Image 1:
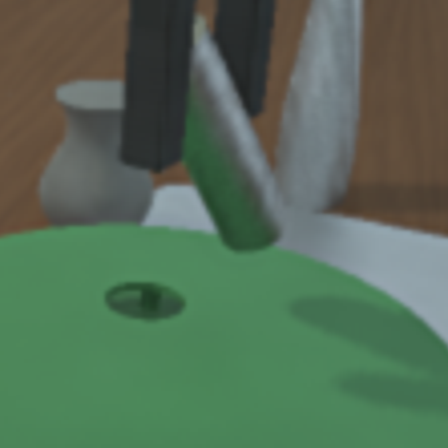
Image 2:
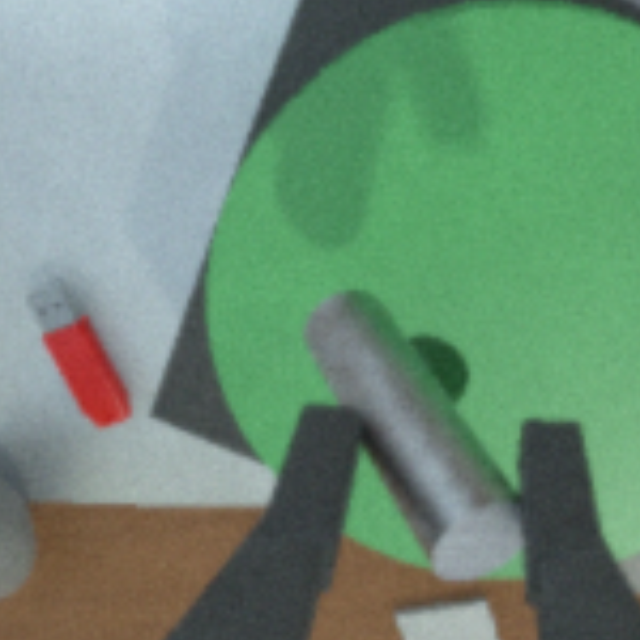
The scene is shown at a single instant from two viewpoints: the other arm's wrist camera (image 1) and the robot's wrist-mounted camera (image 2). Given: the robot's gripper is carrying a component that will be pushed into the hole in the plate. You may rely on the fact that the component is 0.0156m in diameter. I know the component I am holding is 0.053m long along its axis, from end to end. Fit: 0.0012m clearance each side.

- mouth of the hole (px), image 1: [144, 300]
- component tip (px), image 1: [255, 226]
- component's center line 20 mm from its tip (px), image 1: [224, 161]
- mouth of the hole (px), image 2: [423, 375]
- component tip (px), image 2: [345, 326]
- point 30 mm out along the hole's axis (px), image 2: [414, 451]
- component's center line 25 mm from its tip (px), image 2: [401, 416]
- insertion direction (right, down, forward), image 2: [0.05, -0.16, 0.99]
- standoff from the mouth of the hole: 1.88 cm
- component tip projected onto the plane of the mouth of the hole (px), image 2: [357, 288]
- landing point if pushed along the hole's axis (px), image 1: [246, 301]
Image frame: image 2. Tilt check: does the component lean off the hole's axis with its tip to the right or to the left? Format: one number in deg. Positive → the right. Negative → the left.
-29
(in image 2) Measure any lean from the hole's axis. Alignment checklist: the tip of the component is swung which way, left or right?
left
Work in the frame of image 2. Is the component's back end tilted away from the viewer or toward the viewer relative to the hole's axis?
away
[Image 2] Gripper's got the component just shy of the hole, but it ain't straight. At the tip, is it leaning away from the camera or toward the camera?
Toward
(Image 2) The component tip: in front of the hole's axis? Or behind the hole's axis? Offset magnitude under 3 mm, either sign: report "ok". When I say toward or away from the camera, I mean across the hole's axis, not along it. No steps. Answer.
in front
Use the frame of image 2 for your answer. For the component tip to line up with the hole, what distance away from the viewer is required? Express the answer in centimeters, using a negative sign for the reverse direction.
+1.57
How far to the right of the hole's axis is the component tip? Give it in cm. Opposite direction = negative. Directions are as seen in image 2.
-1.61
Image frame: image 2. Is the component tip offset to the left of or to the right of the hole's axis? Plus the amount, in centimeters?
1.61 cm left
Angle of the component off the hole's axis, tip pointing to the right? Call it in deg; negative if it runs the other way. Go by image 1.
+23
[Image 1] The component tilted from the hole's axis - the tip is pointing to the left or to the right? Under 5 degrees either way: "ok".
right
